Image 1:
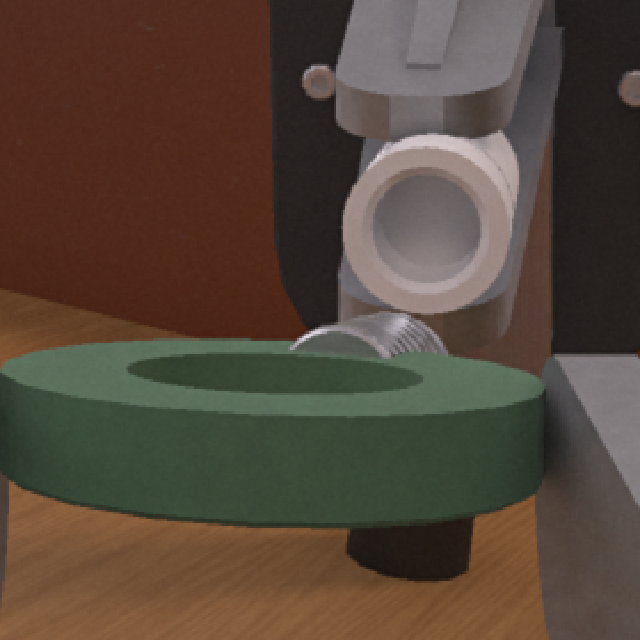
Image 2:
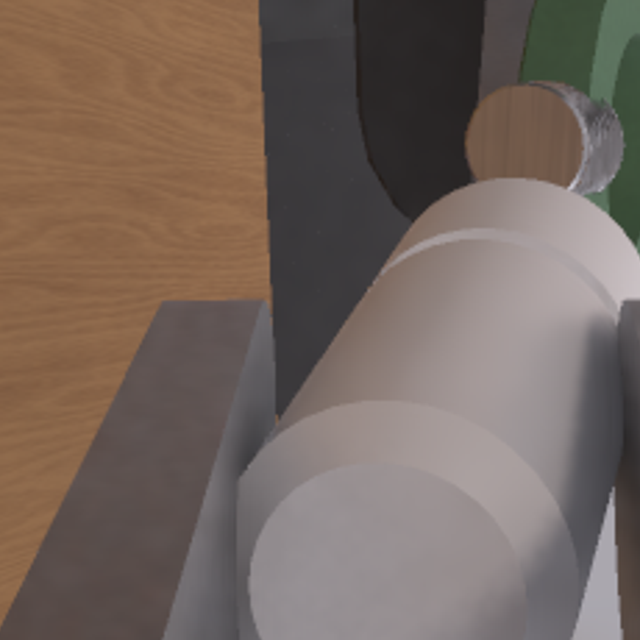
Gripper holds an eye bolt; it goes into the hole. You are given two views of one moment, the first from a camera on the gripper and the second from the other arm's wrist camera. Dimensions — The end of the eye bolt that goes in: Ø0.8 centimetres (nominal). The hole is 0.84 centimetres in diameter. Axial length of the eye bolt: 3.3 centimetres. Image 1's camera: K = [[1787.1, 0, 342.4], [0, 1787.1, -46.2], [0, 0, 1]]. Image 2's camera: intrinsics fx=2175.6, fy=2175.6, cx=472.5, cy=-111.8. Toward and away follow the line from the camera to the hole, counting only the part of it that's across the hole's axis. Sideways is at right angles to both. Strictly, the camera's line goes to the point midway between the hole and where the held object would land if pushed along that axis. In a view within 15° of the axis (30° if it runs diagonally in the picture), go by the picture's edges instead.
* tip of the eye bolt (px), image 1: [393, 377]
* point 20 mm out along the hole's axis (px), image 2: [572, 191]
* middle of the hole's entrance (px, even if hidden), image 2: [518, 309]
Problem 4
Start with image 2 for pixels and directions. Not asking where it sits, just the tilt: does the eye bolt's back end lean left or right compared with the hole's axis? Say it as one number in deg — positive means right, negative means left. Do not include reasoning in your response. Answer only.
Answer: +12
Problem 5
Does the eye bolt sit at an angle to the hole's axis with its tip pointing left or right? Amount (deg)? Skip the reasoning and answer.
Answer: 12 degrees left
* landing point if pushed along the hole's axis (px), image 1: [428, 281]
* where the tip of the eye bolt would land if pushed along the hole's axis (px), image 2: [436, 299]
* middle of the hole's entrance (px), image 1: [425, 230]
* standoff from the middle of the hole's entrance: 28.4 mm
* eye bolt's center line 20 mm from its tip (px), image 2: [602, 140]
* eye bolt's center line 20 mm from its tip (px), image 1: [266, 423]
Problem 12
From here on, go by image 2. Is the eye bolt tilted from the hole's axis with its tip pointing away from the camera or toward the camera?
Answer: toward
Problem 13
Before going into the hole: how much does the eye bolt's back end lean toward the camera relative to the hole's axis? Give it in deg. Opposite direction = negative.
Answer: -9
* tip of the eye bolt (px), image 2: [525, 145]
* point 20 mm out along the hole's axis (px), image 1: [402, 284]
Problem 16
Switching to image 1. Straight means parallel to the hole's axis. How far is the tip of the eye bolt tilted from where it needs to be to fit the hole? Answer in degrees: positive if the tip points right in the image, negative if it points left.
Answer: +13°
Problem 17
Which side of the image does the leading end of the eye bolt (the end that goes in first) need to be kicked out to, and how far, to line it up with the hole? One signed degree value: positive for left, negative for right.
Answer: 13°
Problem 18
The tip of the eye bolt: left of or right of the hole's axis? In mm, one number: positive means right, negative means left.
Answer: +0.2
